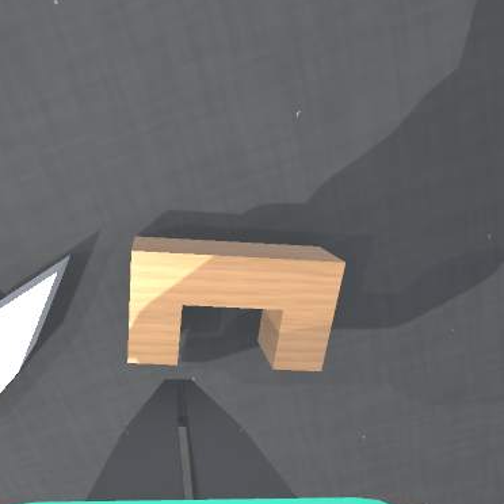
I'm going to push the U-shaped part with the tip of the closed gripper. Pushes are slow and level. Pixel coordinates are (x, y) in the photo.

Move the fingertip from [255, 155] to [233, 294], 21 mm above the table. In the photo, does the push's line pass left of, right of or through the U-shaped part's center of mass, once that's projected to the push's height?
Through it

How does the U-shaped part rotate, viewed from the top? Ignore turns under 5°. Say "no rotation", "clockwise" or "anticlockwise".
no rotation
